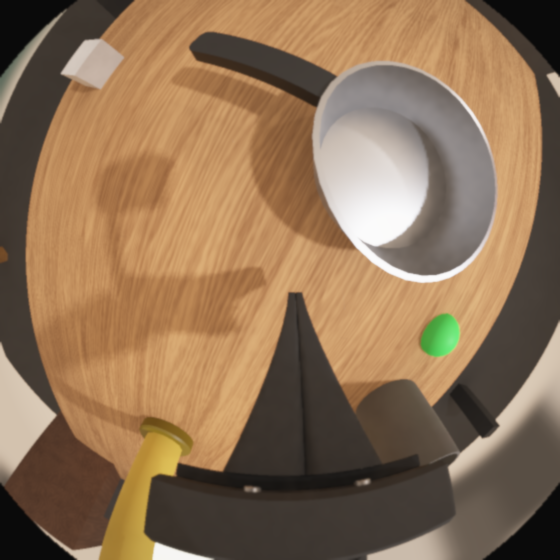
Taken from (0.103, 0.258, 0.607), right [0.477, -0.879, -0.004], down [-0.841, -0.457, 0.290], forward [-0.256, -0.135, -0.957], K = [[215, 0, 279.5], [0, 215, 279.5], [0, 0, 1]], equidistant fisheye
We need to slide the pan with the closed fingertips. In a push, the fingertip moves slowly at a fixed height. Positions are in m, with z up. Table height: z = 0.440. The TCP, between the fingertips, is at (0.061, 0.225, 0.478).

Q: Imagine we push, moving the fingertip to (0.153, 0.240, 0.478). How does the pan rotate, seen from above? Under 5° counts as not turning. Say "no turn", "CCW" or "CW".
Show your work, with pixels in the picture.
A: The push goes from (294, 299) to (344, 162).
In the picture, it goes mostly up.
The center of mass is at (397, 165). Projected to the push's height, it's at (408, 161).
The push's line passes left of the center of mass.
Pushing up, left of the center of mass, turns it clockwise.
Answer: CW

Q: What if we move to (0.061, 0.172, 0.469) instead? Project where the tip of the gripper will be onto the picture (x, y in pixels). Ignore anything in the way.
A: (353, 324)

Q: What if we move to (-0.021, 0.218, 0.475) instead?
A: (252, 381)

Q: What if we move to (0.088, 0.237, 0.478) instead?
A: (299, 255)
